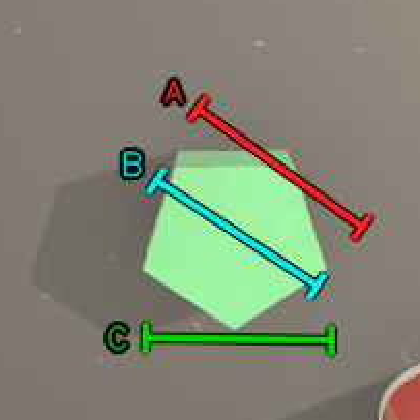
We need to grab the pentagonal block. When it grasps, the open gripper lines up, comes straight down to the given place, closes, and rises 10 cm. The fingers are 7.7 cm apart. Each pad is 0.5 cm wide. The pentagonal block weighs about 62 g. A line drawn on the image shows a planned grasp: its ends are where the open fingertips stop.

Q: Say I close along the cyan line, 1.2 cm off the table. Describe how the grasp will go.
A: It's held firmly, and lifts cleanly.
